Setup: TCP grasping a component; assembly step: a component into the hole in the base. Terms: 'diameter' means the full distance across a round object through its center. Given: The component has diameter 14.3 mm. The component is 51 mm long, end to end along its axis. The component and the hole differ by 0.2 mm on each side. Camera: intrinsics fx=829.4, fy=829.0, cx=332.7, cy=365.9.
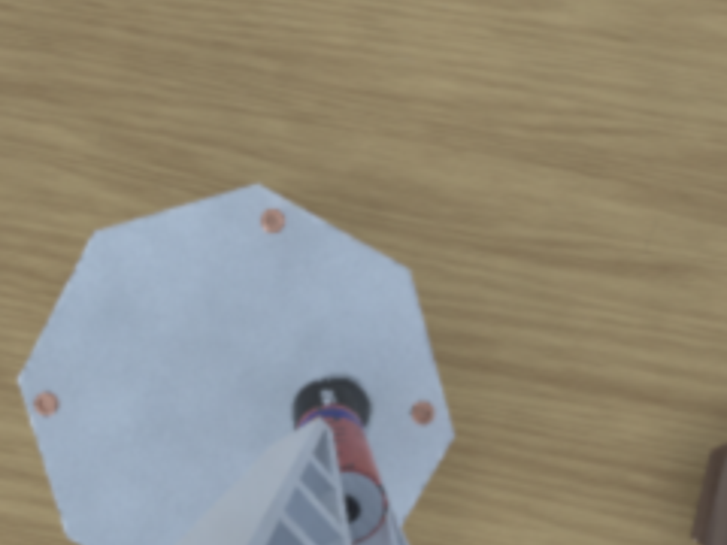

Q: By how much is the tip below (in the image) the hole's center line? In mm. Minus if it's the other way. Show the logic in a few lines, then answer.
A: Tip at [323, 408], hole at [339, 410]
Gap along the axis ≈ 4.9 mm
Pushed straight in, it lands at [325, 405]
Its miss has a component of 4.4 px toward the top of the picture
Scale that way ≈ 4.29 px/mm
Offset = 4.4 / 4.29 = 1.0 mm
So: -1.0
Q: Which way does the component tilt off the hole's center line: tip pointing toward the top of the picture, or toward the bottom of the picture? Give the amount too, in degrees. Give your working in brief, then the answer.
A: Tip at [323, 408]
50 mm back along its center line: [345, 508]
If it were straight, that would be at [301, 454]
The difference has a component of 55.0 px toward the bottom of the picture
At about 5.9 px/mm, that's 55.0 / 5.9 = 9.3 mm
Its back end leans asin(9.3 / 50) = 11° that way, so its tip points toward the top of the picture
So: Up, 11°
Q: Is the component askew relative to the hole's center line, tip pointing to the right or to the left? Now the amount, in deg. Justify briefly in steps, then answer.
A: Tip at [323, 408]
50 mm back along its center line: [345, 508]
If it were straight, that would be at [301, 454]
The difference has a component of 43.3 px to the right
At about 6.0 px/mm, that's 43.3 / 6.0 = 7.2 mm
Its back end leans asin(7.2 / 50) = 8° that way, so its tip points to the left
So: Left, 8°
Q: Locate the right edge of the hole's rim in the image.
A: [370, 410]
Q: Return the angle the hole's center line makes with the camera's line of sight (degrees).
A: 9°
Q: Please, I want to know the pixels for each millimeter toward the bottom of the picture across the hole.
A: 4.3
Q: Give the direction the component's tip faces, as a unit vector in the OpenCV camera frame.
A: [-0.08, -0.28, 0.96]
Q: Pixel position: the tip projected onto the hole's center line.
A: [337, 413]
